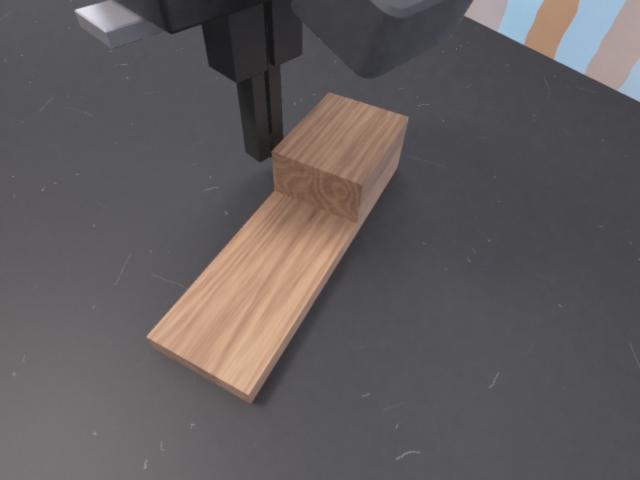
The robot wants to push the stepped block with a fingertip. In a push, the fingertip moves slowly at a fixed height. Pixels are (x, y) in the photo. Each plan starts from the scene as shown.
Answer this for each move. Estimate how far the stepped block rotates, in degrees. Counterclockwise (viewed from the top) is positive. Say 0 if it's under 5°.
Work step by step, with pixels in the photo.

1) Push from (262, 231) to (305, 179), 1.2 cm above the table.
Center of mass: (321, 191)
Looking along the push, its line passes 1.3 cm left of the center of mass.
Pushing on the left turns it clockwise.
Answer: -12

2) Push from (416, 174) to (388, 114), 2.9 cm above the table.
Center of mass: (321, 191)
Looking along the push, its line passes 4.5 cm right of the center of mass.
Pushing on the right turns it counterclockwise.
Answer: 14

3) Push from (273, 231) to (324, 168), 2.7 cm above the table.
Center of mass: (321, 191)
The line of the push goes through the center of mass.
That leaves almost no lever to turn it.
Answer: 0
